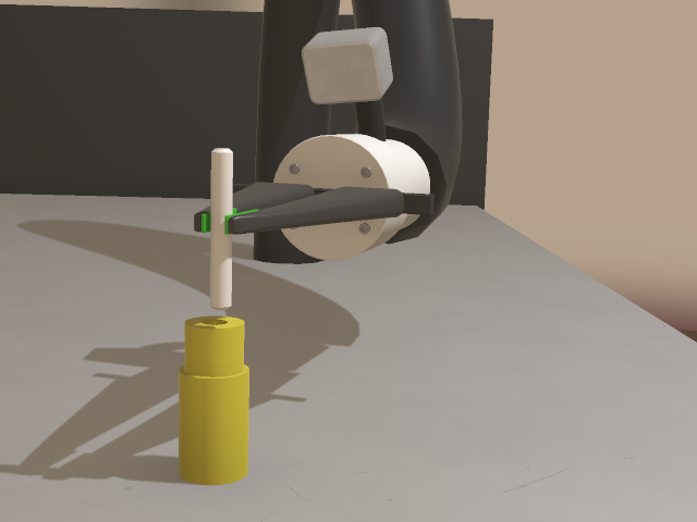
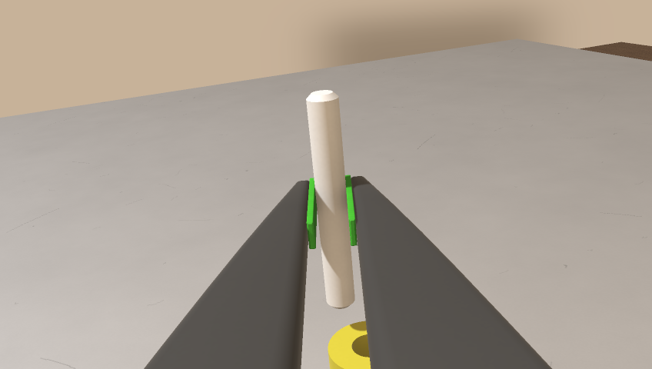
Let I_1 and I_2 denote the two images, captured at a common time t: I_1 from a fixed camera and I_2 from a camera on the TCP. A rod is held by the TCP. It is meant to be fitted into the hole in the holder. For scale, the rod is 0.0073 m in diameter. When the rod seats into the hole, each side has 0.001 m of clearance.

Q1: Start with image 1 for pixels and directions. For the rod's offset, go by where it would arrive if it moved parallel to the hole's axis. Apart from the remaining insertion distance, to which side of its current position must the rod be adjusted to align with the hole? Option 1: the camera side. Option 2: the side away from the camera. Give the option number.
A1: 2
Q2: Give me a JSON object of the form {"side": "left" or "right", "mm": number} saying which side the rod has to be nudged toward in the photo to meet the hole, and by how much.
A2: {"side": "left", "mm": 2.1}
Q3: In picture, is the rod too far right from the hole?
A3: Yes
